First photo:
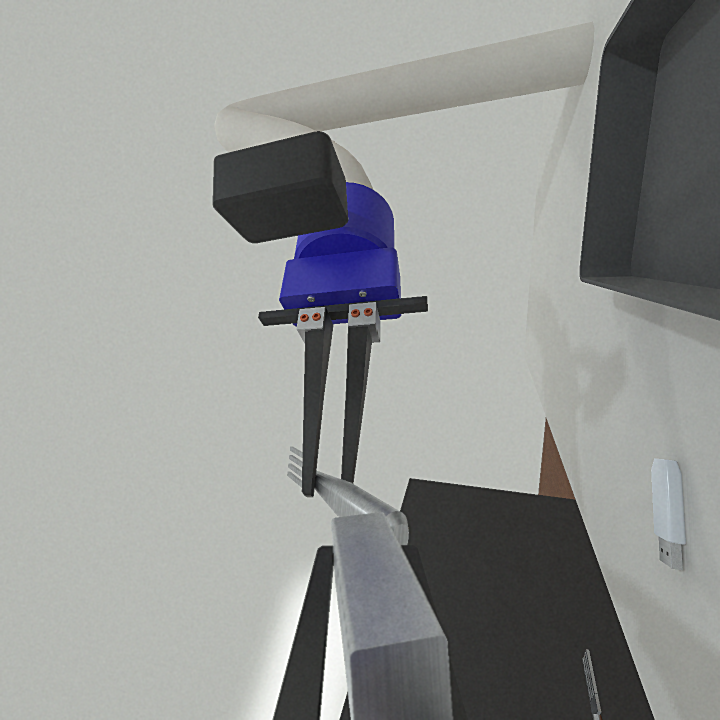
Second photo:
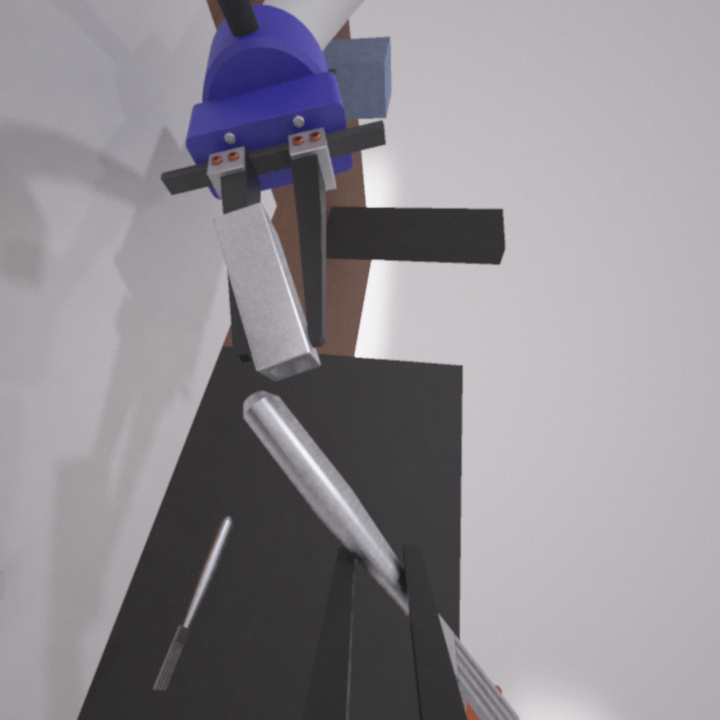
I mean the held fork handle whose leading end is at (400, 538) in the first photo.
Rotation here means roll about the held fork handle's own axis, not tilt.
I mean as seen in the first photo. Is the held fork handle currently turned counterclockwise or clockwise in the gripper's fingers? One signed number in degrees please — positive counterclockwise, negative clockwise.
-11
